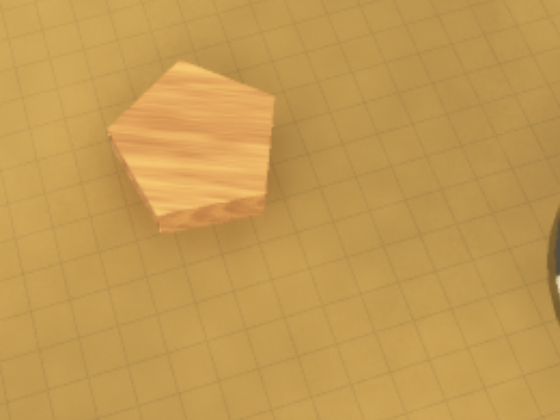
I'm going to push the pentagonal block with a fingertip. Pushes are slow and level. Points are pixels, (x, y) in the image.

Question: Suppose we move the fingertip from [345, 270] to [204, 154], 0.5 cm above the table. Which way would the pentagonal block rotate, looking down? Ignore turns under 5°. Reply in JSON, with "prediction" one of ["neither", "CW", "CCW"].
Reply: {"prediction": "neither"}
